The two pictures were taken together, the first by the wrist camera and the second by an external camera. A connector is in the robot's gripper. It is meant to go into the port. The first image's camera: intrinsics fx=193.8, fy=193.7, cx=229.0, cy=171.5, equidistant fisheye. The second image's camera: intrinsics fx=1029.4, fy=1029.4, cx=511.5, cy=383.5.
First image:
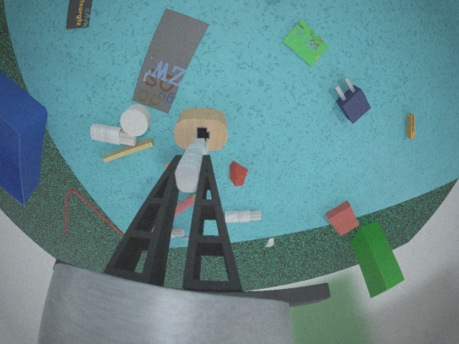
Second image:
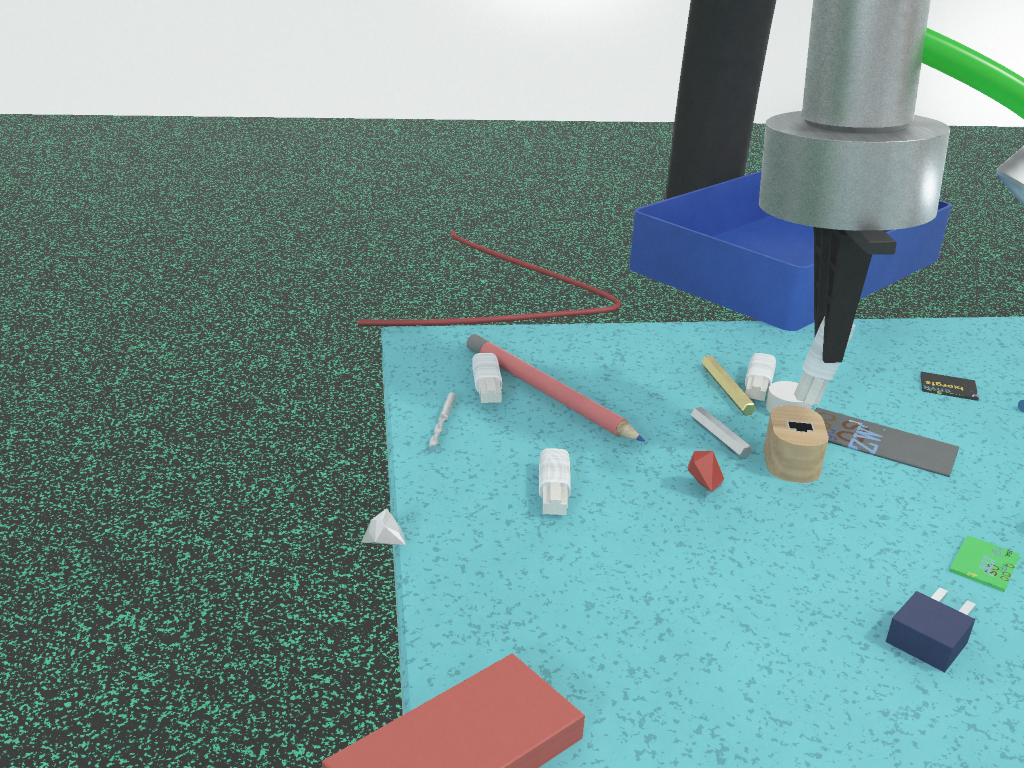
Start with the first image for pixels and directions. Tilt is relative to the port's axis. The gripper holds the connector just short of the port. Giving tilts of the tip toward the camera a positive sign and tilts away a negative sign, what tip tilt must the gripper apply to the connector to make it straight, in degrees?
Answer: +12°
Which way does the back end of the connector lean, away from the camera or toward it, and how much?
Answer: Toward the camera, 12 degrees.
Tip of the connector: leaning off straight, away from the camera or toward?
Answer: Away
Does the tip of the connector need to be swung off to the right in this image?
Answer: No.
